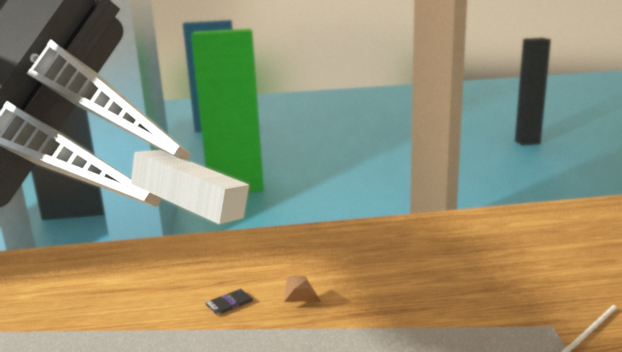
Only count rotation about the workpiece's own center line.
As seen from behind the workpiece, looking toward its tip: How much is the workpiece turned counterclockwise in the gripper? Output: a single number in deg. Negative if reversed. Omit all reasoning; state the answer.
-29

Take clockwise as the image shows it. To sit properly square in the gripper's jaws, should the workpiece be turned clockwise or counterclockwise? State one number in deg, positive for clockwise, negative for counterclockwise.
29

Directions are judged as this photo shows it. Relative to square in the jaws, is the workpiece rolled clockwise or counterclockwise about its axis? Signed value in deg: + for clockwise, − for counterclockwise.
-29

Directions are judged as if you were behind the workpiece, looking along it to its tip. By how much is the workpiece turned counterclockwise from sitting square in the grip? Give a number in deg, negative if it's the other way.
-29
